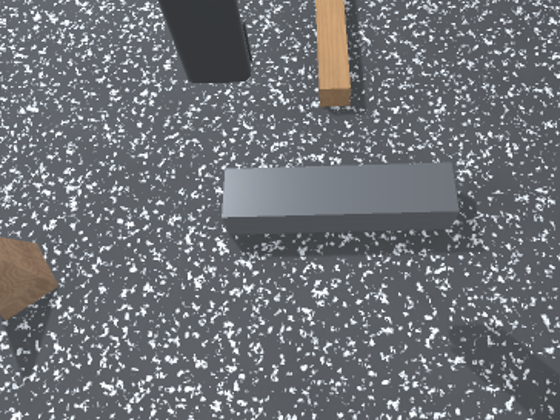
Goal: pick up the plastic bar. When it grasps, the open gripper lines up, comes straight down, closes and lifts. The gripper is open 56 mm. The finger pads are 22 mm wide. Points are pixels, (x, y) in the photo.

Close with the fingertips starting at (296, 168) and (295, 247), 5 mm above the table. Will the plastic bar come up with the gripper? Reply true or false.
true
